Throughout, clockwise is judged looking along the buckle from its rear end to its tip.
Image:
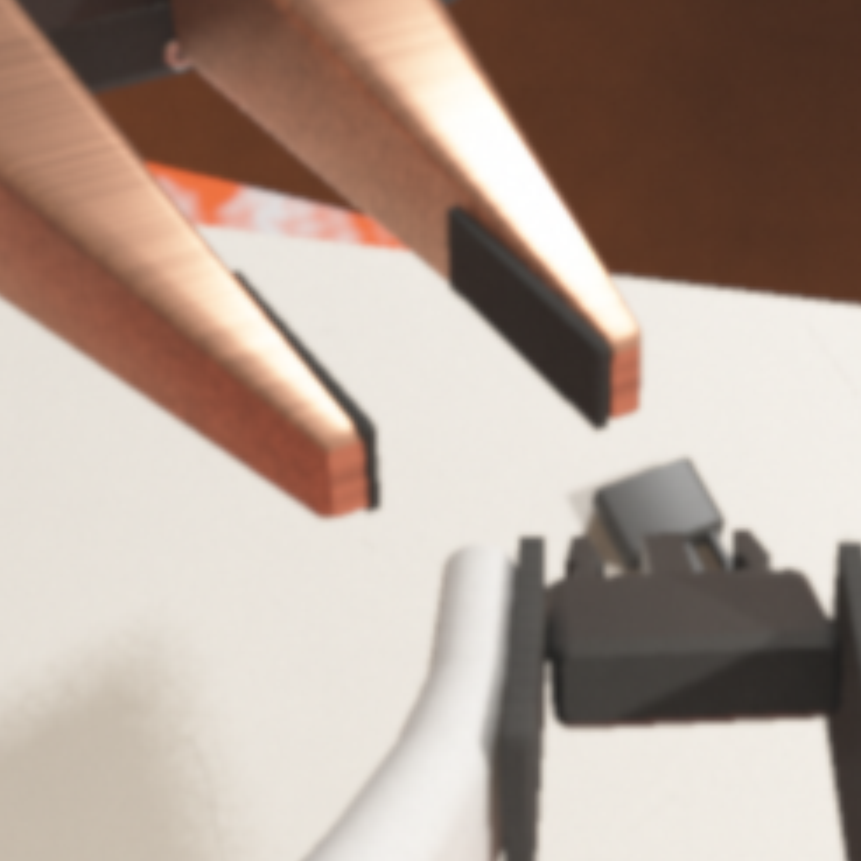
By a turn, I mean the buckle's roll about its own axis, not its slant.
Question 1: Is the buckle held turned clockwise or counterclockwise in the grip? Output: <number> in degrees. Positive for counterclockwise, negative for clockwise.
+2
